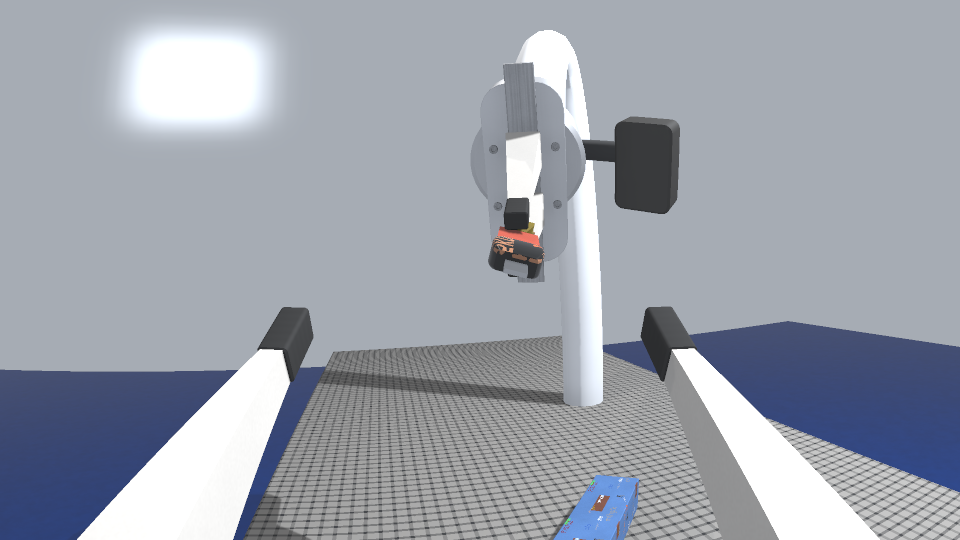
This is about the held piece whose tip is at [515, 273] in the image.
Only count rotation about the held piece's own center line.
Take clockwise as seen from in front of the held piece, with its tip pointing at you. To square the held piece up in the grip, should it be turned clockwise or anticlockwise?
Anticlockwise
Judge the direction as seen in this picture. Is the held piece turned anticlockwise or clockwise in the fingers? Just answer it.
Clockwise
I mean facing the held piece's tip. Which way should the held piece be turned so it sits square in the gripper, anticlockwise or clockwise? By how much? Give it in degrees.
17° anticlockwise
